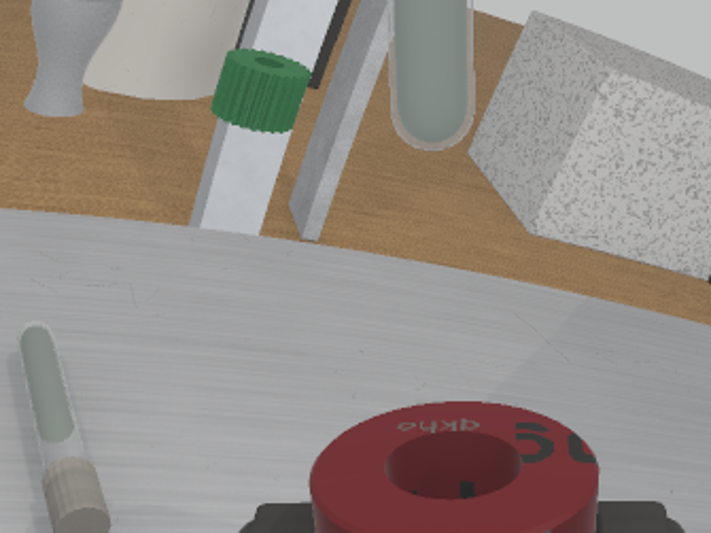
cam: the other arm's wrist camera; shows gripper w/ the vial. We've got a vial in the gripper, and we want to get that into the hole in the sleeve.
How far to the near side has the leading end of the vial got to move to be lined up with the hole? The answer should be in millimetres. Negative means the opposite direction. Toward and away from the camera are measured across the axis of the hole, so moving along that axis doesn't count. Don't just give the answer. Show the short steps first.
Tip at (433, 149), hole at (453, 463)
Gap along the axis ≈ 19.5 mm
Pushed straight in, it lands at (439, 322)
Its miss has a component of 138.4 px to the far side
Scale that way ≈ 4.38 px/mm
Offset = 138.4 / 4.38 = 31.6 mm
So: 31.6
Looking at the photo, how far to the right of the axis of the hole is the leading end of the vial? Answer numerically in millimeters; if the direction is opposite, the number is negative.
-0.8
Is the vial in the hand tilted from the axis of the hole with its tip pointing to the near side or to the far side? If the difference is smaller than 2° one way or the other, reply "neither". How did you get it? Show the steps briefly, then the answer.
If it were straight, the vial would be seen about 79° from end-on
It's seen about 79° from end-on
Its tail end leans 79 - 79 = 0°
So: neither
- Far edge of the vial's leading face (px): (433, 146)
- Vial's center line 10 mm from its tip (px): (431, 55)
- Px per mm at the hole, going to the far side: 6.1
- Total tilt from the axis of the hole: 0°
